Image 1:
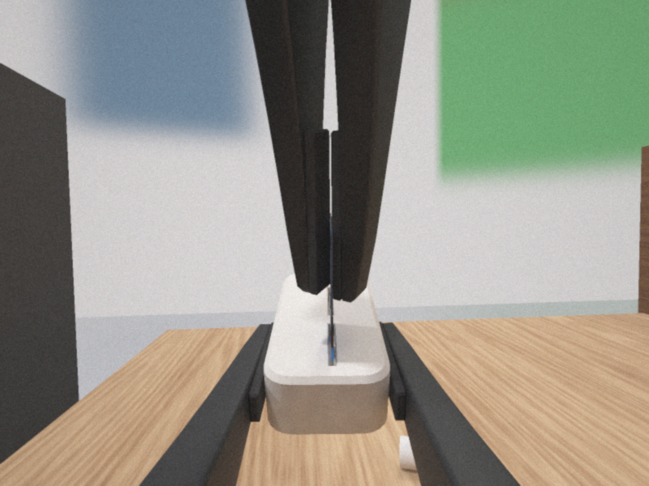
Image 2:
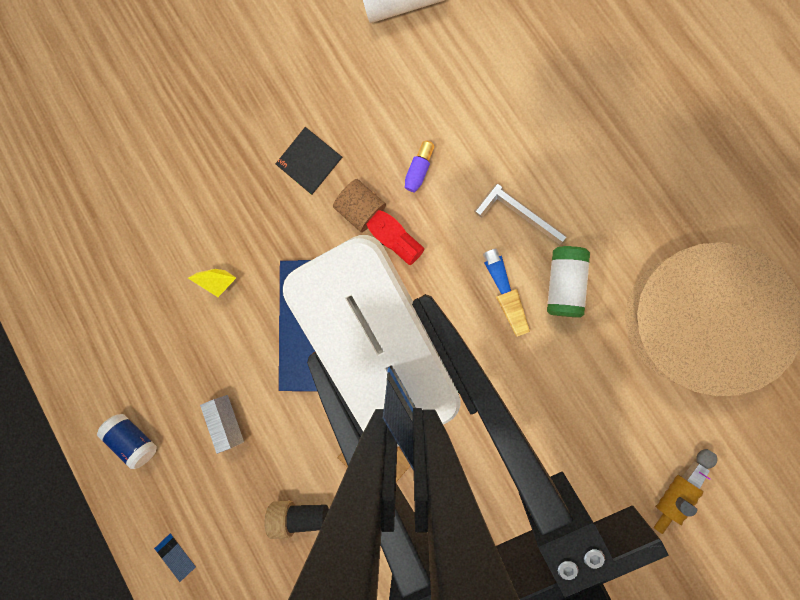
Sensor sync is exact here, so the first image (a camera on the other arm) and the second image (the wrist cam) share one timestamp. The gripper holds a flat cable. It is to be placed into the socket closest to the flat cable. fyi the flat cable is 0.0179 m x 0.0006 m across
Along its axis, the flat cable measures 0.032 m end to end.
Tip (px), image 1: (331, 340)
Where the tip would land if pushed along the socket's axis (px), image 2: (403, 392)
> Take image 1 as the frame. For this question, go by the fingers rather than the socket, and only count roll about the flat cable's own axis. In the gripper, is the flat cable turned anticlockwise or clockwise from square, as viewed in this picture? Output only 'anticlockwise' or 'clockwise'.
anticlockwise
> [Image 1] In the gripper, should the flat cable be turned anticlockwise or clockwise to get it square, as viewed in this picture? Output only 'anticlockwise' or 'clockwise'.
clockwise
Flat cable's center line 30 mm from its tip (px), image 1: (330, 232)
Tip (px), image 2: (403, 393)
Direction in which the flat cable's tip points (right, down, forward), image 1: [0.01, 0.94, 0.33]
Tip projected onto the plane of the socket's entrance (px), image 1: (331, 341)
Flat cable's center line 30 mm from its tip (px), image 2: (402, 444)
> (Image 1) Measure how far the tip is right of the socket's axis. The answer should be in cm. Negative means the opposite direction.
0.00
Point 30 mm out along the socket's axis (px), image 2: (403, 446)
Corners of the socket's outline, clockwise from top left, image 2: (386, 368), (391, 365), (421, 419), (416, 422)
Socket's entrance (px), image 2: (404, 394)
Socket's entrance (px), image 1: (331, 342)
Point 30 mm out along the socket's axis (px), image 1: (331, 234)
